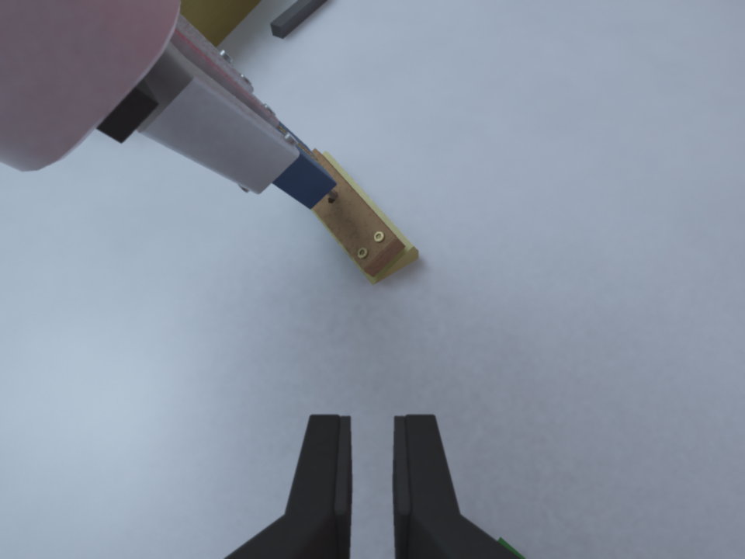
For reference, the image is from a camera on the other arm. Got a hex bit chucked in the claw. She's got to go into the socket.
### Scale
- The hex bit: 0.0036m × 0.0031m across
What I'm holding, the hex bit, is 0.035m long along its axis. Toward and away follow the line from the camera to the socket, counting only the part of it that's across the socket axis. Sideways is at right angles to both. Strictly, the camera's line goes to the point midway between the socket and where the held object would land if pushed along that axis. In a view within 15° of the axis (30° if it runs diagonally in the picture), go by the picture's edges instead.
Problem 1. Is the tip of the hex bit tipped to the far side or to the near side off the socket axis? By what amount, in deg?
Can't tell exactly from this view: probably between 16° to the near side and 12° to the far side. I'd look again from closer, or from another side.
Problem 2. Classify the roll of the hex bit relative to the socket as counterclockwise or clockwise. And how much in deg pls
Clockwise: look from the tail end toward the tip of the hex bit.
Hard to tell from this view: probably between 31° clockwise and 3° counterclockwise. I'd look again from closer, or from another side.
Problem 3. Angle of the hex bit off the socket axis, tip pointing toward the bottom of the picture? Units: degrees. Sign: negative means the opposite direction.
0
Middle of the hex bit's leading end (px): (335, 196)
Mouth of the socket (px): (331, 199)
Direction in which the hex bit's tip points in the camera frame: [0.43, 0.27, 0.86]
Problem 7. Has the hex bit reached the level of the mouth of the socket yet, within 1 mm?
Yes
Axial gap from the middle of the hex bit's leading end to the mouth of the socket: 0 mm
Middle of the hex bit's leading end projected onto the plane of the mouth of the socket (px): (335, 196)
